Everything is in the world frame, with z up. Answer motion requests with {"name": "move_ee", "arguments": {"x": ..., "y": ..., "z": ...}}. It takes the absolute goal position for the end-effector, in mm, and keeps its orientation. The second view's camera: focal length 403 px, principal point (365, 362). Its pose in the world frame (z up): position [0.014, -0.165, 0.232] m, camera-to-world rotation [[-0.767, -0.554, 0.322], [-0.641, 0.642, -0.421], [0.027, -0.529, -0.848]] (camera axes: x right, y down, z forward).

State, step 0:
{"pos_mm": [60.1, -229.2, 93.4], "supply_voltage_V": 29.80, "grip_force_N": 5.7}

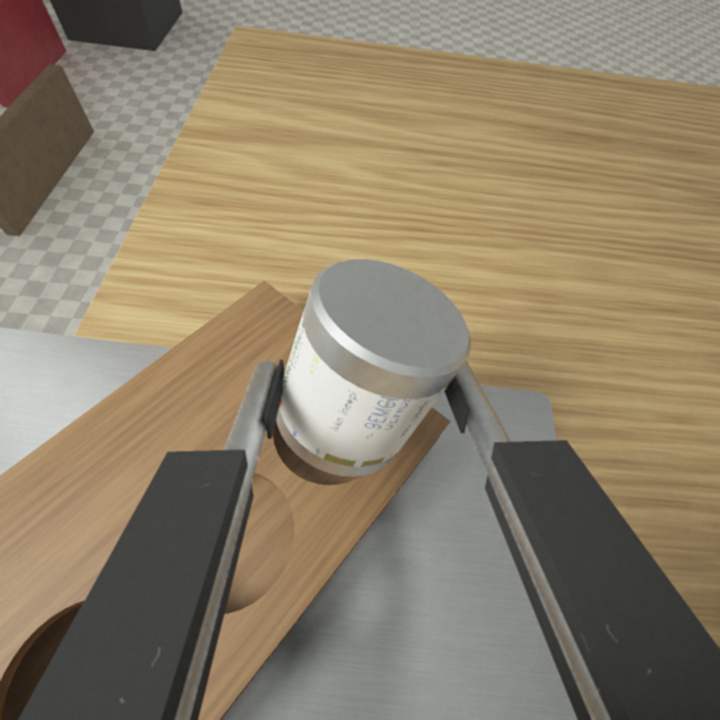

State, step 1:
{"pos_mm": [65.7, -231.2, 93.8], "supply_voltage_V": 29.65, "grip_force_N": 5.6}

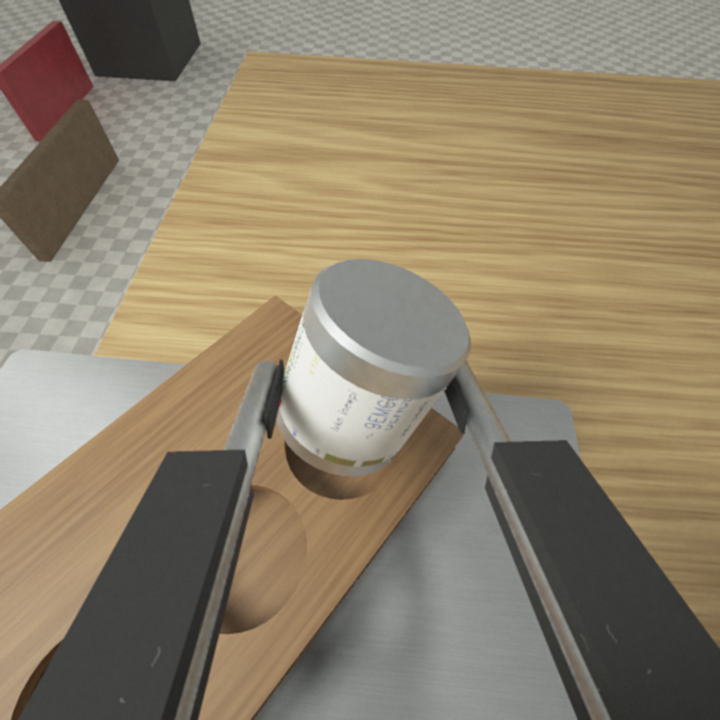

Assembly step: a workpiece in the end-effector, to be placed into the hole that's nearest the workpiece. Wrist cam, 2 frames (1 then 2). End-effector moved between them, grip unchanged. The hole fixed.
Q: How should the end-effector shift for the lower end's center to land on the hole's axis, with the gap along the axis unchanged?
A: {"name": "move_ee", "arguments": {"x": 68.0, "y": -234.5, "z": 93.8}}

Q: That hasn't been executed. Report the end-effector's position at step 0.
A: [60.1, -229.2, 93.4]
